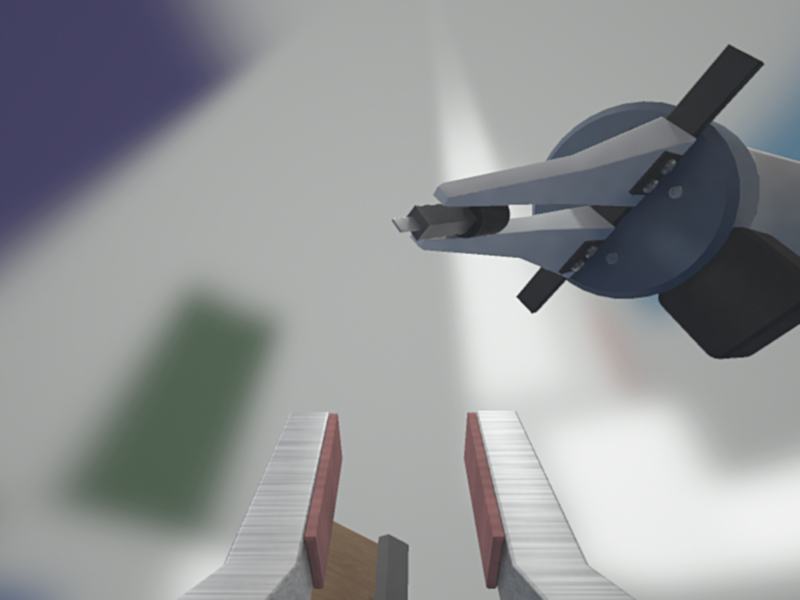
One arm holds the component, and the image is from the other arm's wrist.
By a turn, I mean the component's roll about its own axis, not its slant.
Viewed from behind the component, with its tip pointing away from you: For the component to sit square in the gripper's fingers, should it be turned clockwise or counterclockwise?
clockwise
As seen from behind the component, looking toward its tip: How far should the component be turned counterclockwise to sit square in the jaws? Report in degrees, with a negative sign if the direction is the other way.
-9
